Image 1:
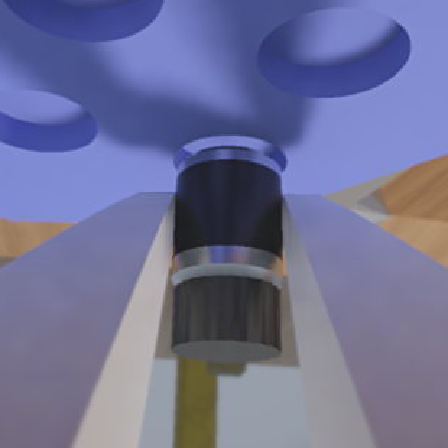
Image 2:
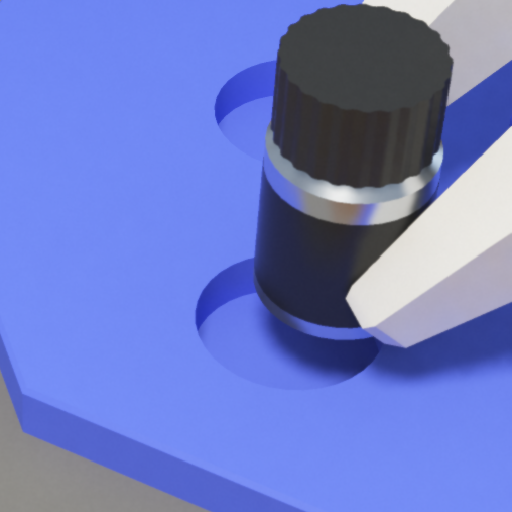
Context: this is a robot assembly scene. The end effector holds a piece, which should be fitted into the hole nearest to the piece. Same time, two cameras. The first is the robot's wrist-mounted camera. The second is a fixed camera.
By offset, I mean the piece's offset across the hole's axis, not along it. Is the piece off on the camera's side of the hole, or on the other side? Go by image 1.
the camera's side
